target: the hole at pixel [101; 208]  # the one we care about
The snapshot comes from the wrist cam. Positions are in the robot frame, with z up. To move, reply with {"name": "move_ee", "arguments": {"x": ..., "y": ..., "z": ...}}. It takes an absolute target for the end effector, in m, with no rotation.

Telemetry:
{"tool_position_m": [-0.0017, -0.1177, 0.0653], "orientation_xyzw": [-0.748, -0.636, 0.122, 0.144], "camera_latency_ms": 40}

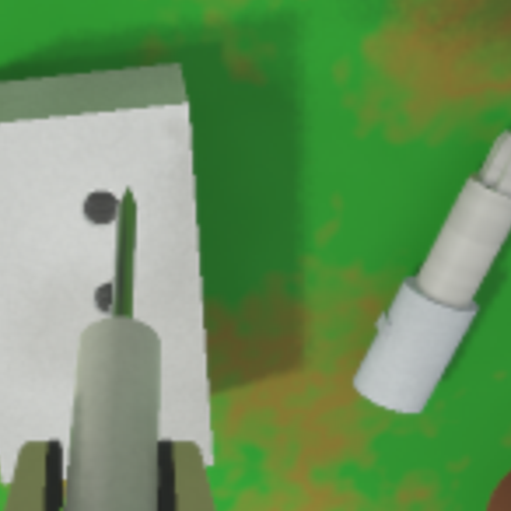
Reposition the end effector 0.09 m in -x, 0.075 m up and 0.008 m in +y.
{"name": "move_ee", "arguments": {"x": -0.0917, "y": -0.1097, "z": 0.1403}}
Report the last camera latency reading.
40 ms
